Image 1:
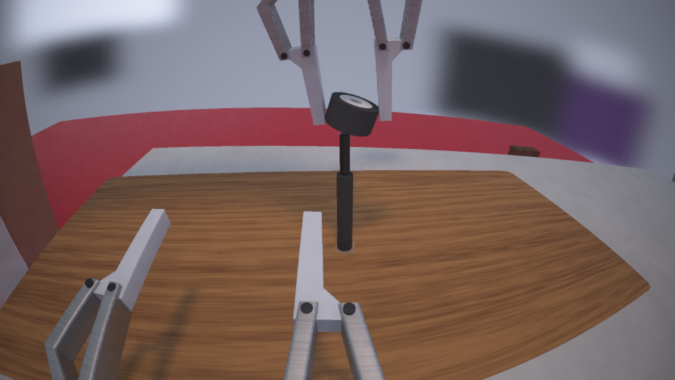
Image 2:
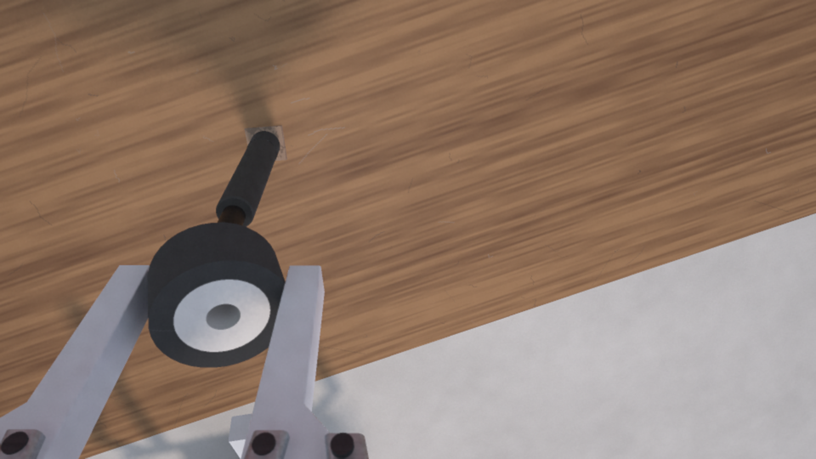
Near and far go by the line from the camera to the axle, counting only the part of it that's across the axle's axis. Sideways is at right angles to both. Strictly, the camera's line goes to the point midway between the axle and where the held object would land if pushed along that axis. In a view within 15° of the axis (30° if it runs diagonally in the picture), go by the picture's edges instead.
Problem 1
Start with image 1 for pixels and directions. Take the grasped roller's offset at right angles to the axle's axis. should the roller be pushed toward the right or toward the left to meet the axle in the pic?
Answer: toward the left
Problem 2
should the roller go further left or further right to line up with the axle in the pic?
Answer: further left
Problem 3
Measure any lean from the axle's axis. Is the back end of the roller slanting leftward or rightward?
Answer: It slants rightward.
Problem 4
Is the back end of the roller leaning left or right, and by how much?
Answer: Right, 18°
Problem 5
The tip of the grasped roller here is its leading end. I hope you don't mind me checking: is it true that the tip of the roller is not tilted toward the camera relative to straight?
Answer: Yes
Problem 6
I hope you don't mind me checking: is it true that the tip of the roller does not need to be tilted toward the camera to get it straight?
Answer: No
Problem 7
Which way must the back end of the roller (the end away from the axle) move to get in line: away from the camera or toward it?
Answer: Away from the camera
